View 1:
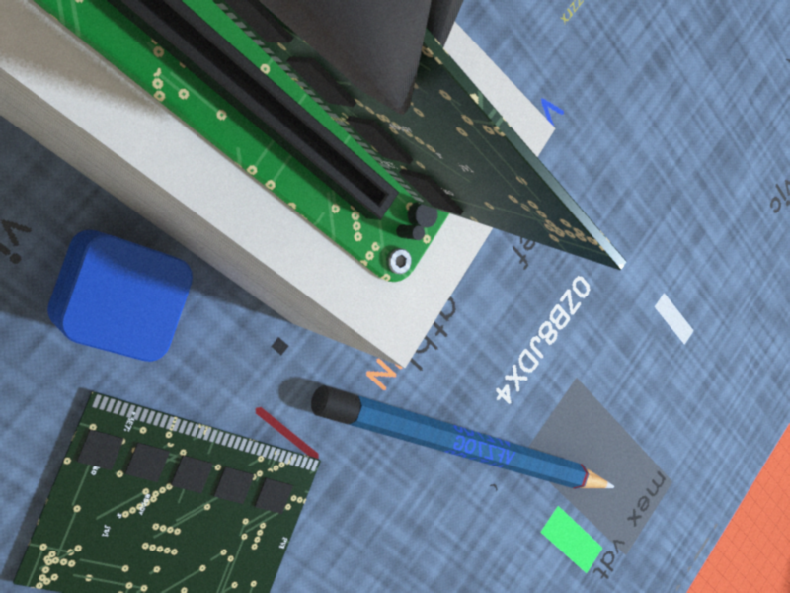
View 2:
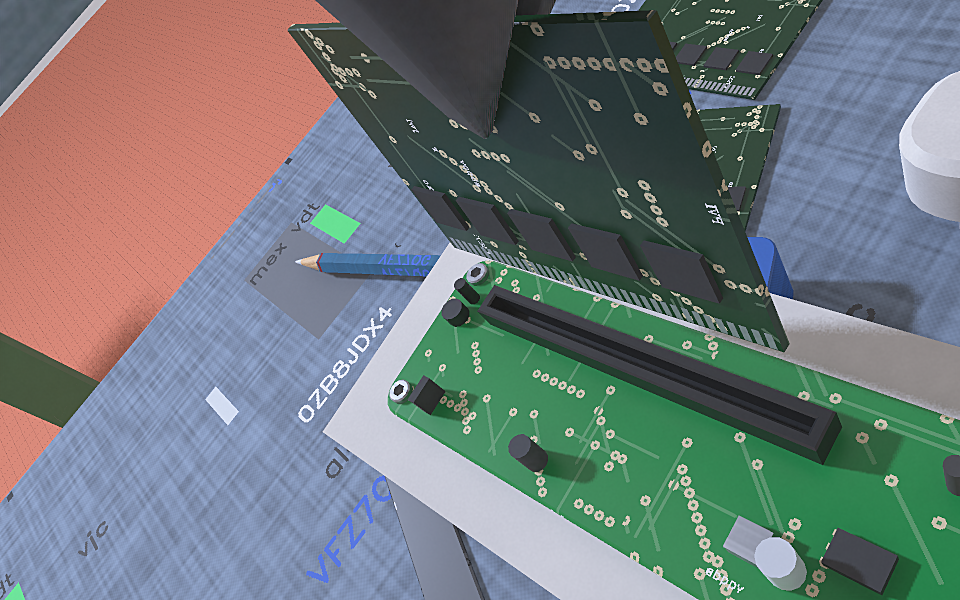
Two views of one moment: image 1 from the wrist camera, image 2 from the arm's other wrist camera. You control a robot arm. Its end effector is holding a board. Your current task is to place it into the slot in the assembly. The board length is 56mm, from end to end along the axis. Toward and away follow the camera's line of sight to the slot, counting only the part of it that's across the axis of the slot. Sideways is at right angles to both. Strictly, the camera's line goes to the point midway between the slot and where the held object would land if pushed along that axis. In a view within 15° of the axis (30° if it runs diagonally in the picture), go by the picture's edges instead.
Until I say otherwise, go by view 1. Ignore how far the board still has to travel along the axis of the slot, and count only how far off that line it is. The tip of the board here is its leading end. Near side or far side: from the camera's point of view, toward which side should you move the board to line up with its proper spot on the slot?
Far side

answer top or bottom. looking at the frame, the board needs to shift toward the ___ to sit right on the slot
bottom

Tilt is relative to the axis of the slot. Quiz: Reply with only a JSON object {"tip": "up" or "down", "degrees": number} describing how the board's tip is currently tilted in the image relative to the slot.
{"tip": "up", "degrees": 7.5}

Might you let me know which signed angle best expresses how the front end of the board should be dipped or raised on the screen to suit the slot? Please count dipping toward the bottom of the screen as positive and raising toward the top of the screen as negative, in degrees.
+7.5°
